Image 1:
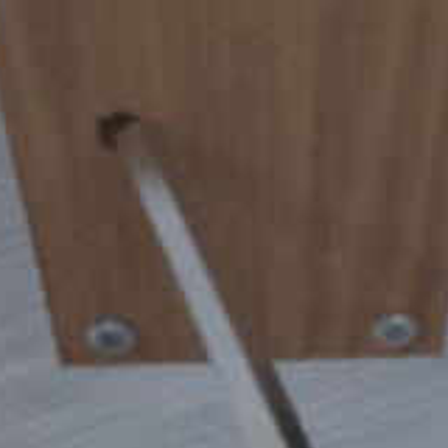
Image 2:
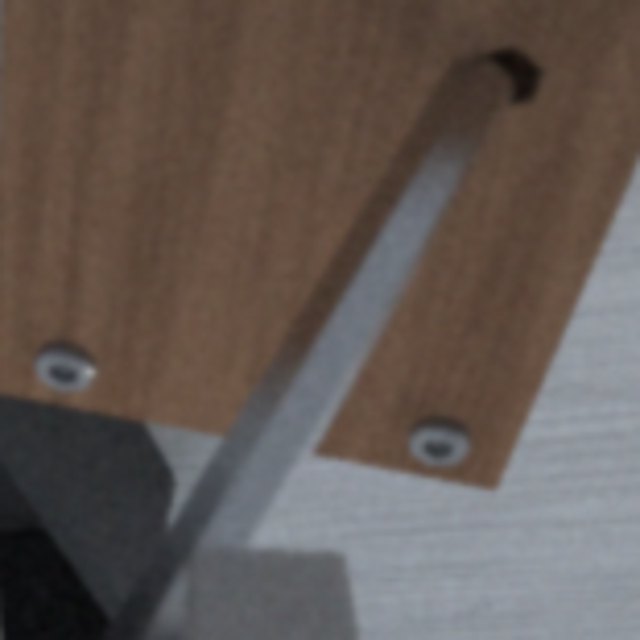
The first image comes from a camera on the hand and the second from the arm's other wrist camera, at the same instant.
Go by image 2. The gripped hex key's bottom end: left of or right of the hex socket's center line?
left

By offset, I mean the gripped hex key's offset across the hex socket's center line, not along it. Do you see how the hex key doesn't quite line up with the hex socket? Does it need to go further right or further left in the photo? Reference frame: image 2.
It needs to go further right.

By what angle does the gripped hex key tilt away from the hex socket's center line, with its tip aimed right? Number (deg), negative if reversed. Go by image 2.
16.8

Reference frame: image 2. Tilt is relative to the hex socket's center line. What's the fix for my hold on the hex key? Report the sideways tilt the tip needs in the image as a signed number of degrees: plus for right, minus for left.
-16.8°

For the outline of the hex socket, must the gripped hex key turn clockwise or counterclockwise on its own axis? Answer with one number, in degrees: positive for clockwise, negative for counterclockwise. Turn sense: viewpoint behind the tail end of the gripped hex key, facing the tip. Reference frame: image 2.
4.1

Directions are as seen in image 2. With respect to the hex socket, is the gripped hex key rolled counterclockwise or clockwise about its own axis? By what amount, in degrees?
counterclockwise, 4.1°

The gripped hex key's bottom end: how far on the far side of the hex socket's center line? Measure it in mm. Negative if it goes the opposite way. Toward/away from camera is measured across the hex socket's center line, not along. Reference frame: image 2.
-0.1

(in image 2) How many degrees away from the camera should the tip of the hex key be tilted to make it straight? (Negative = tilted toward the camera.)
-2.5°
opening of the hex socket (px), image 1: (123,133)
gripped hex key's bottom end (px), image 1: (139,138)
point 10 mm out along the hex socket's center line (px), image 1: (126,227)
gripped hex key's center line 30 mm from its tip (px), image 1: (270,427)
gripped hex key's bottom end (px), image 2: (481,83)
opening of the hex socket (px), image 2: (504,78)
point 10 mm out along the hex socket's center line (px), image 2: (487,211)
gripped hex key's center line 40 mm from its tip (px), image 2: (170,612)
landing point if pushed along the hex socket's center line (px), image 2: (482,74)
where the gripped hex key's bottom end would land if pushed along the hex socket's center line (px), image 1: (139,132)
